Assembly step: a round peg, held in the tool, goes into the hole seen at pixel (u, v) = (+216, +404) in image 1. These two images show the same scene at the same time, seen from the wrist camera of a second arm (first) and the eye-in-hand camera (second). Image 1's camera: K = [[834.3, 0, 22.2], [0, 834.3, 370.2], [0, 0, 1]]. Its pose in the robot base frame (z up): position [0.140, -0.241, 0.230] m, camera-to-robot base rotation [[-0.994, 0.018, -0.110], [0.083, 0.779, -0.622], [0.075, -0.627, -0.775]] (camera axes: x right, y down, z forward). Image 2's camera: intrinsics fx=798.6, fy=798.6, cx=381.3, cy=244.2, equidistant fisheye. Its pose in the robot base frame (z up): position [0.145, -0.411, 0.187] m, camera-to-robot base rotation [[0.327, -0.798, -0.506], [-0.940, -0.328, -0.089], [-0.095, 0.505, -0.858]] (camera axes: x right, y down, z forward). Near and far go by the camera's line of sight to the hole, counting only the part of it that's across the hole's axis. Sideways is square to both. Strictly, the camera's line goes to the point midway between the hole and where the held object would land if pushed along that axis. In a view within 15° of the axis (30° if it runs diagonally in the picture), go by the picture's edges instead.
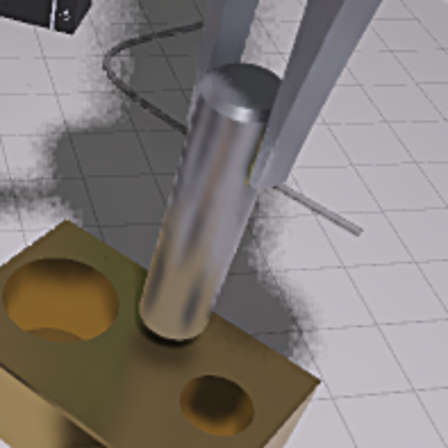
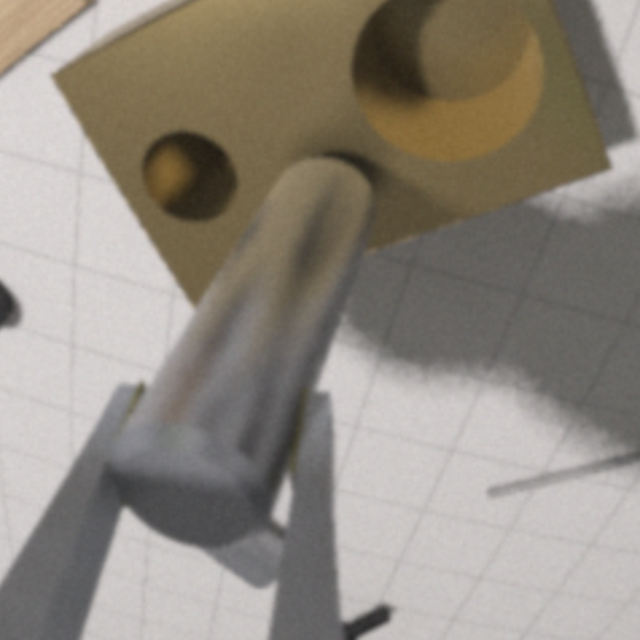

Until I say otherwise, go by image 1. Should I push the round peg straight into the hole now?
No. Swing the round peg's tail end 3.7° farther from the camera, pivoting on its tip. Shift the round peg 2.2 cm right and 2.3 cm closer to the camera. Then slide it straight in.
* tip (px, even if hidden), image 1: (172, 315)
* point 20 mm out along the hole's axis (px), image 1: (235, 361)
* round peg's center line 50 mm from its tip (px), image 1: (212, 196)
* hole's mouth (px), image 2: (188, 177)
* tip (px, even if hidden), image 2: (326, 202)
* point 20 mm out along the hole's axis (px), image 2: (158, 221)
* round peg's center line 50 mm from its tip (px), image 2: (258, 342)
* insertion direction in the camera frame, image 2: [0.09, -0.51, 0.86]
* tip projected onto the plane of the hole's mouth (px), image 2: (330, 189)
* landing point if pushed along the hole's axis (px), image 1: (168, 328)
